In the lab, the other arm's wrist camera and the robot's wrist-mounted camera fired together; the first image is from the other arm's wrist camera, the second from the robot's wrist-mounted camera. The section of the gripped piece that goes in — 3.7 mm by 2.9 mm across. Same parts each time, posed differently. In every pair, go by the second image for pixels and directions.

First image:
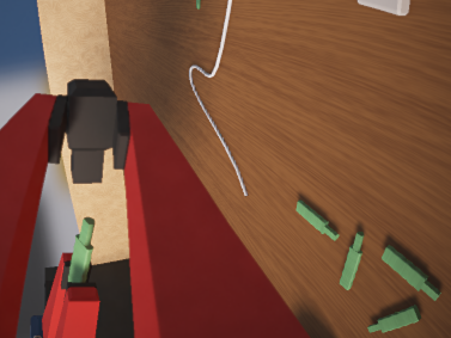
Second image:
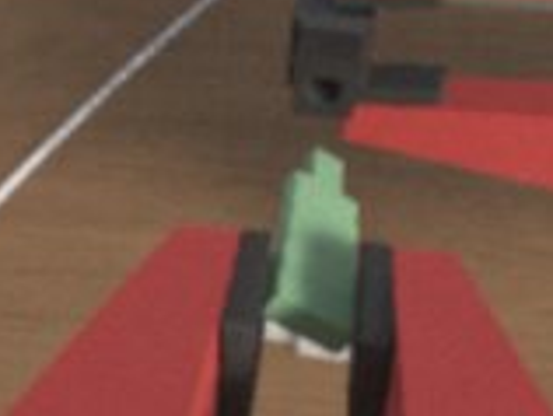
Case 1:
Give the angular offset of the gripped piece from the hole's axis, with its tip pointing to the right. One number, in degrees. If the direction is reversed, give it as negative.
-0.1
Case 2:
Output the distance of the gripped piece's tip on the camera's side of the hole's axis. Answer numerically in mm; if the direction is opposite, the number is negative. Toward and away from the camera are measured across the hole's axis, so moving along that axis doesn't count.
-1
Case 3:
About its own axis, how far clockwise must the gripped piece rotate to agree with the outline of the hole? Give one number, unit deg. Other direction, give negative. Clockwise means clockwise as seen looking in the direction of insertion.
-25.8
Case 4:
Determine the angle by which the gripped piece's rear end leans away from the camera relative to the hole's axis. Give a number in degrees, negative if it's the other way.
-7.0
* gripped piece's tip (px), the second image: (324, 162)
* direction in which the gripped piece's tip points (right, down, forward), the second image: [-0.05, -0.47, 0.88]

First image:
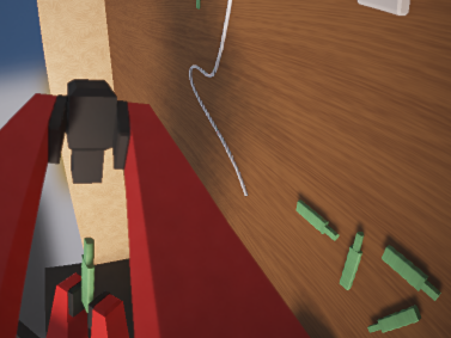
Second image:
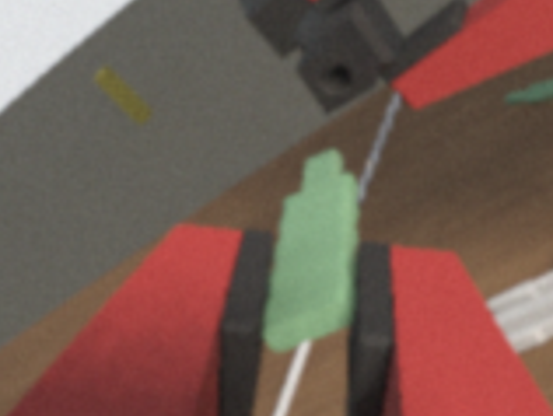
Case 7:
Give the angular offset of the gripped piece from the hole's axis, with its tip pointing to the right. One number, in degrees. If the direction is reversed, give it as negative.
-3.9
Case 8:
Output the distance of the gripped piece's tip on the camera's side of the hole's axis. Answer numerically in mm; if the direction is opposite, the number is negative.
0
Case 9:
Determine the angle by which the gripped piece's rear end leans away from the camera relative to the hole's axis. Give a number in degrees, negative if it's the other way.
-4.8
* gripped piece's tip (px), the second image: (324, 162)
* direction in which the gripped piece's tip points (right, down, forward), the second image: [-0.05, -0.47, 0.88]

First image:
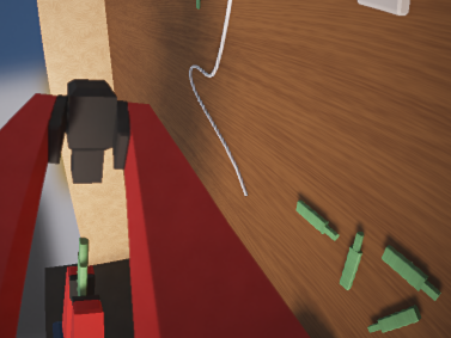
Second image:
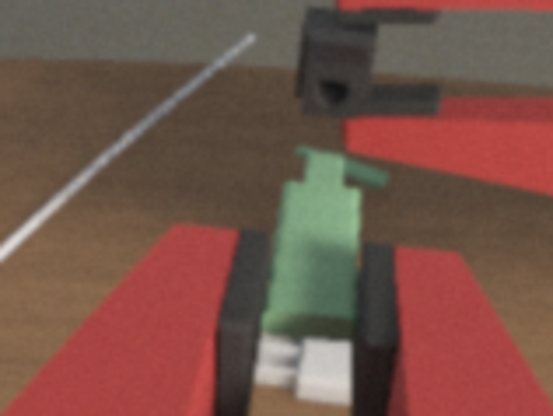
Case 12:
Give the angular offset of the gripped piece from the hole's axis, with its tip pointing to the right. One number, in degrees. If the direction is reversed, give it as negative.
0.0
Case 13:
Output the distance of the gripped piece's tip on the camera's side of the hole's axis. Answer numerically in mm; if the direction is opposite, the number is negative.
0
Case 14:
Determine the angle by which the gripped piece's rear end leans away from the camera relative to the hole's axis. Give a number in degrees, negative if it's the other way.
0.0
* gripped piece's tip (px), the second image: (324, 162)
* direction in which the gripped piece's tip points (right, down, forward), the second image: [-0.05, -0.47, 0.88]

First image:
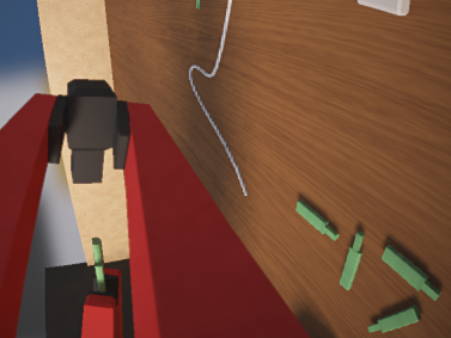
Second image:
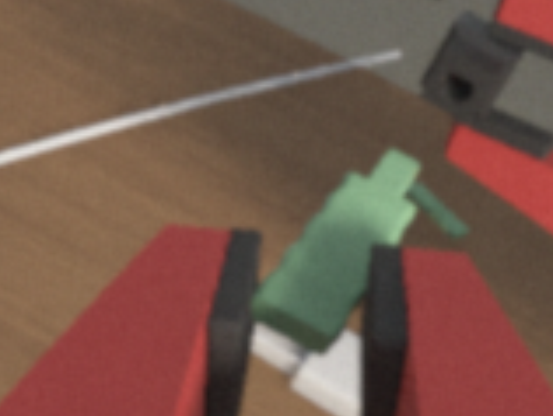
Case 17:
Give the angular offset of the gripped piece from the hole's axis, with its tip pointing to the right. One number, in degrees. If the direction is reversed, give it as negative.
3.9
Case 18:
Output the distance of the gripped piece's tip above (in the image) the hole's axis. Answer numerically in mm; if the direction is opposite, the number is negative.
-3
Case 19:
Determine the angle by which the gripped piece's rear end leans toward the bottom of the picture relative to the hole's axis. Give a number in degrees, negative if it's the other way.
6.9
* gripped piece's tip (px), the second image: (401, 163)
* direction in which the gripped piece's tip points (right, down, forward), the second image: [0.25, -0.46, 0.85]

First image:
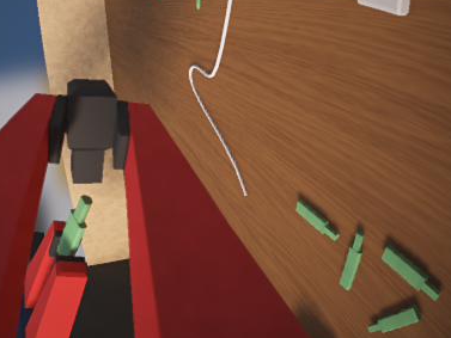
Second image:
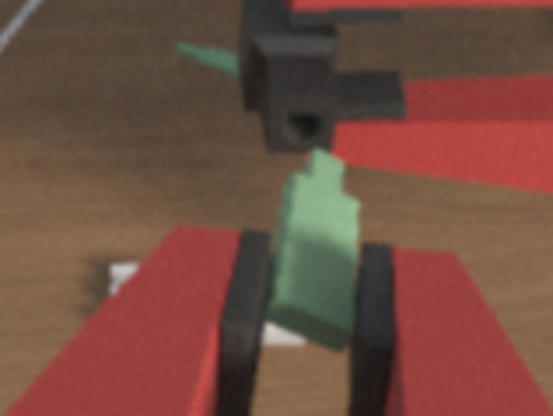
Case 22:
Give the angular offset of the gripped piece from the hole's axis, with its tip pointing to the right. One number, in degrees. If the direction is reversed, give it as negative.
8.3
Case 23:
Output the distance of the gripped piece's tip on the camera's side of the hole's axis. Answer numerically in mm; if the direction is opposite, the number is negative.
-1
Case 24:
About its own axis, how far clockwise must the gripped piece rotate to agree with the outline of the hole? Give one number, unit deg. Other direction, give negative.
-20.9
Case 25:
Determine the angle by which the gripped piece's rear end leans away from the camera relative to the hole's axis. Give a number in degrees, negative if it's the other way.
-14.6
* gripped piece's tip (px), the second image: (324, 162)
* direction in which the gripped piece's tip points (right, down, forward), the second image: [-0.05, -0.47, 0.88]
